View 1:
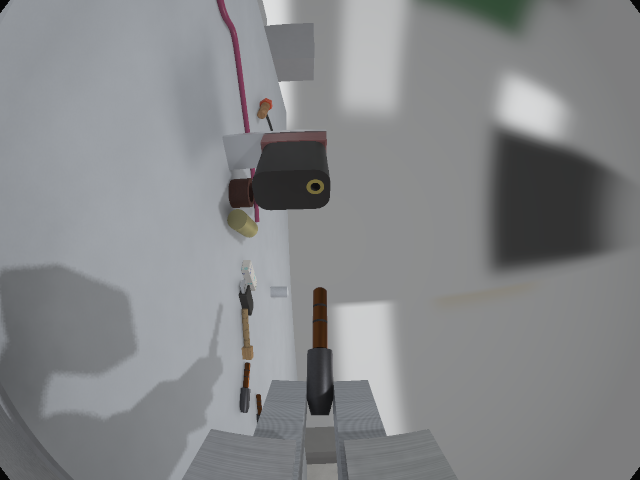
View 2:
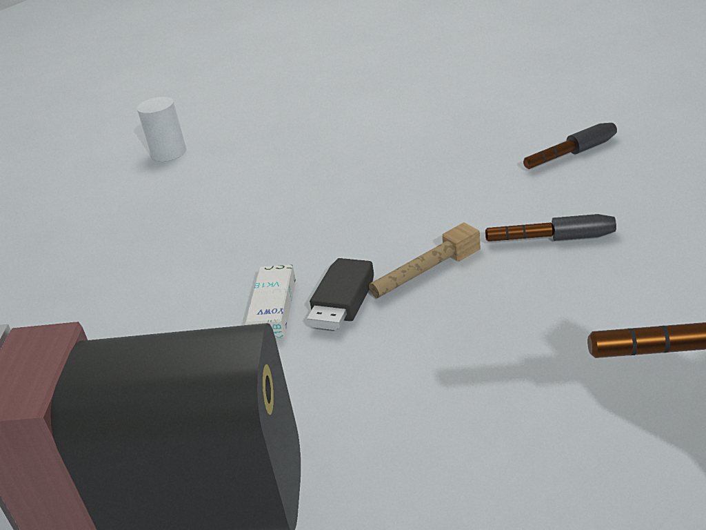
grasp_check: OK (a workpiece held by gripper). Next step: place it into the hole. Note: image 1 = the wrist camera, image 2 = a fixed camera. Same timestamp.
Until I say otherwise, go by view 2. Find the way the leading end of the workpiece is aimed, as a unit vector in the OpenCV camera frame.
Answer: [-1.00, 0.08, 0.04]
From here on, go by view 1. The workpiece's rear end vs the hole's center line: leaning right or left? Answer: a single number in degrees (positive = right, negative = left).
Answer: -2
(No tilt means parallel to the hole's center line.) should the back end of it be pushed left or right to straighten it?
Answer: right
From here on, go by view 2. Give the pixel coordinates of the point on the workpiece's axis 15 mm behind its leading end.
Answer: (654, 339)
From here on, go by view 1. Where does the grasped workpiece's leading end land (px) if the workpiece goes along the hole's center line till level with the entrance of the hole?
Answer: (315, 193)
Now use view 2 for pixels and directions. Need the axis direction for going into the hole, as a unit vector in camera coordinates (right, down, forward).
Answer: [-0.99, 0.10, 0.08]
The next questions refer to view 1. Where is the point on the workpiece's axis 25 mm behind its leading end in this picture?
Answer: (320, 340)
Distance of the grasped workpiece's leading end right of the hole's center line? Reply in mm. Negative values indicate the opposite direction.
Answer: -0.3
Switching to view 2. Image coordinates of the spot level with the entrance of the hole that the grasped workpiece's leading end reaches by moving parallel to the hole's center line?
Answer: (270, 373)
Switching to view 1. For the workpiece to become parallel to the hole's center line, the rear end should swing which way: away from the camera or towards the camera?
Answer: Towards
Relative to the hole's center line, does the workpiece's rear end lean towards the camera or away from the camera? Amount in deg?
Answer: 2° away
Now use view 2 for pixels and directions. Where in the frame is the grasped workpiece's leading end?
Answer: (589, 345)
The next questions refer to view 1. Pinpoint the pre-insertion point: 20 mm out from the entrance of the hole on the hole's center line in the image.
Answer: (316, 205)
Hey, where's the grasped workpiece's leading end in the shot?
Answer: (320, 289)
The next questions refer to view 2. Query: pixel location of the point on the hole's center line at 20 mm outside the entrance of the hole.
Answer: (351, 382)
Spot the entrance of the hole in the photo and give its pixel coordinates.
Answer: (268, 389)
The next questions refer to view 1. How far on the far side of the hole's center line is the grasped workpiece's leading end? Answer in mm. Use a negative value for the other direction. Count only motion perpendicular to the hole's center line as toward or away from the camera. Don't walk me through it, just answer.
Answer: 5.5
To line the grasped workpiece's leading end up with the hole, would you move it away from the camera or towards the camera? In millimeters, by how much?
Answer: 5.5 mm towards
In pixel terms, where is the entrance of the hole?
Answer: (315, 186)
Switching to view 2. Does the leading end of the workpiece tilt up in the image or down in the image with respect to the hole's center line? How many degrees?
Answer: 1° up
